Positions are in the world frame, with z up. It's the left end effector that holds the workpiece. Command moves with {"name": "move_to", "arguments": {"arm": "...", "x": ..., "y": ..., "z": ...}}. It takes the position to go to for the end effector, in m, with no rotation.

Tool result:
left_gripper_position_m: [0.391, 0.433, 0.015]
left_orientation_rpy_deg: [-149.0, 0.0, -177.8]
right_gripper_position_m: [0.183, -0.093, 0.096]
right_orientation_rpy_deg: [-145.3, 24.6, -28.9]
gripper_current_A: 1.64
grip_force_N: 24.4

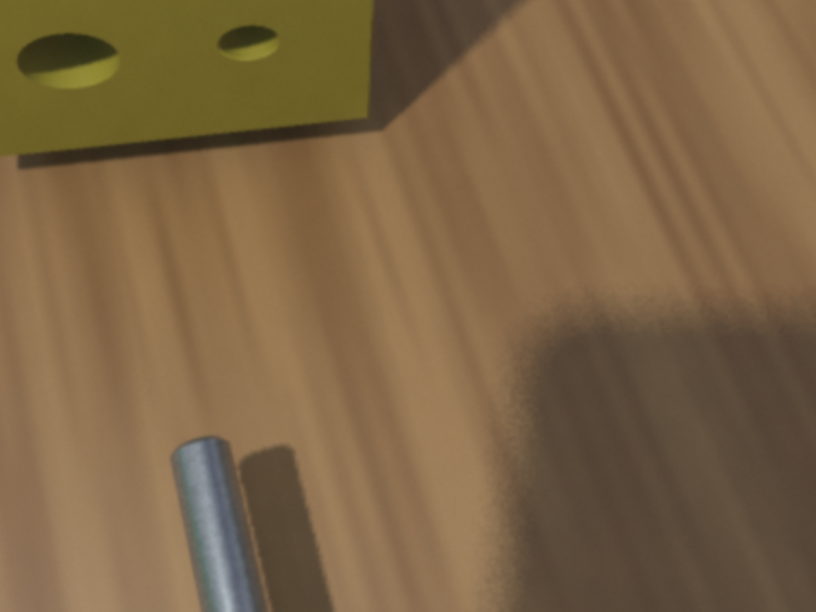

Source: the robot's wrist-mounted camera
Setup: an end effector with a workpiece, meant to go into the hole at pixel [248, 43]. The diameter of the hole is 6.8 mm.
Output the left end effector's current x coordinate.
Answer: 0.391 m
